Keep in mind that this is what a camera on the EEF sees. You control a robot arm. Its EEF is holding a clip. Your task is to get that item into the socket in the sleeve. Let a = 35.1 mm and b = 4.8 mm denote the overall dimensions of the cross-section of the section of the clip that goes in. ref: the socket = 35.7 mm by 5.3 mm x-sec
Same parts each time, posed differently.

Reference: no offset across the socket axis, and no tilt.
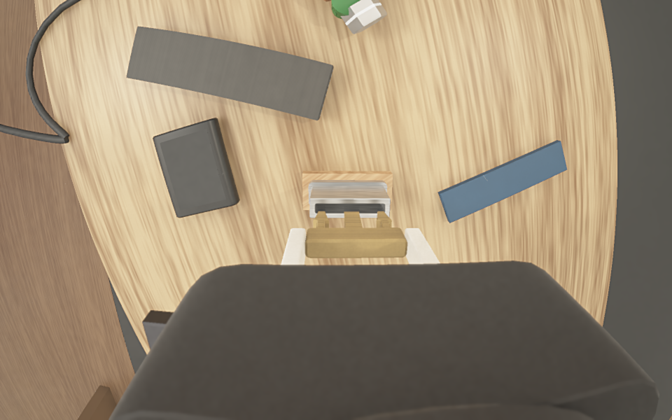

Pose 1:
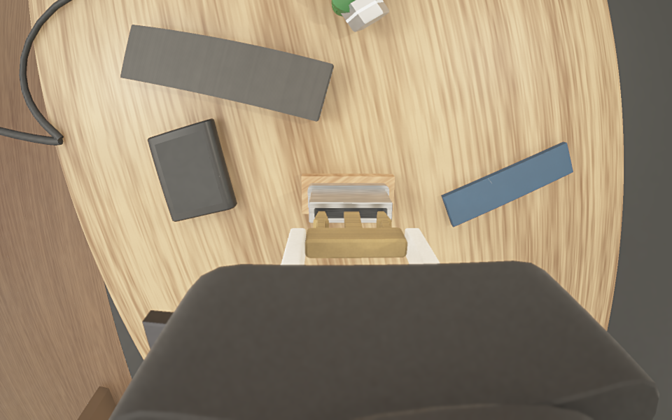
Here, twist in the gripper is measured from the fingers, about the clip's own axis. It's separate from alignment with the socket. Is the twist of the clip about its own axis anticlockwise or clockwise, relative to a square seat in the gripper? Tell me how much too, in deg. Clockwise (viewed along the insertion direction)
0.0 degrees
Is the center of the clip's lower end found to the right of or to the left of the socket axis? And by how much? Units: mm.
0.0 mm
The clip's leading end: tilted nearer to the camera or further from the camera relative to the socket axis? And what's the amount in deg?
0.0 degrees
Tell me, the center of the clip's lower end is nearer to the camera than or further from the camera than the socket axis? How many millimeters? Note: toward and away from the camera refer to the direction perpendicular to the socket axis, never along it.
0.0 mm
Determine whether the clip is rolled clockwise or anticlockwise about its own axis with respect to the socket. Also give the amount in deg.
0.0 degrees
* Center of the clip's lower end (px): (351, 216)

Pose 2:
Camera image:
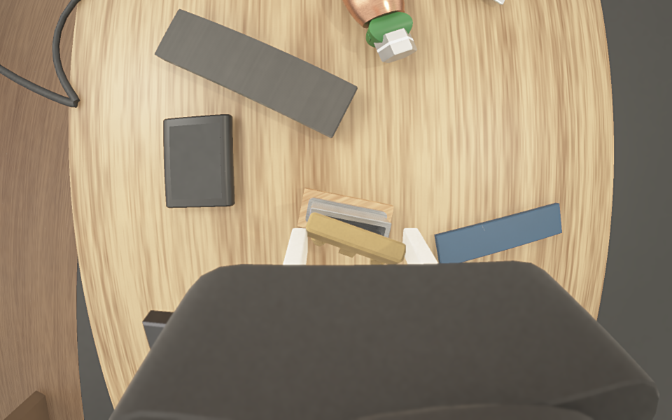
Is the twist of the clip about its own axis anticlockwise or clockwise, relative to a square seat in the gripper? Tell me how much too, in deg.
Clockwise, 19.1 degrees
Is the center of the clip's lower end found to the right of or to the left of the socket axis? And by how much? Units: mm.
Left, 1.9 mm
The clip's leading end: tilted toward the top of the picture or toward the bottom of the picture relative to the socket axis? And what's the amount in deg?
Down, 21.2 degrees
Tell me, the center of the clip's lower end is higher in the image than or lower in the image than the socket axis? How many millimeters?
Lower, 10.8 mm
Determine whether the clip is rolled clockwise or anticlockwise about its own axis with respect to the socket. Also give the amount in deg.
Clockwise, 8.6 degrees
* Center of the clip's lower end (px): (346, 250)

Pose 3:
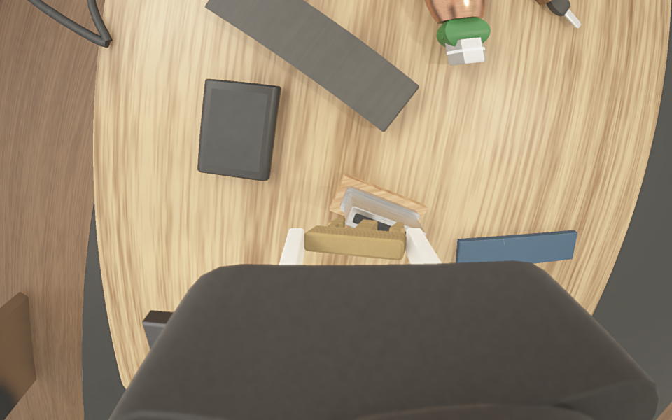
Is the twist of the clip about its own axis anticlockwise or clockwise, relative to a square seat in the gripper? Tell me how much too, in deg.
Clockwise, 1.2 degrees
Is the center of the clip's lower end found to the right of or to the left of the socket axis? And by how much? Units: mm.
Left, 6.9 mm
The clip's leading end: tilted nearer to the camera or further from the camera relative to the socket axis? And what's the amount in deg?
Further, 12.8 degrees
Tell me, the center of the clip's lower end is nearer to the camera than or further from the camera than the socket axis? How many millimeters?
Nearer, 7.7 mm
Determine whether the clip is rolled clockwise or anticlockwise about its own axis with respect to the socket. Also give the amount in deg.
Anticlockwise, 21.1 degrees
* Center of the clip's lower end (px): (370, 224)
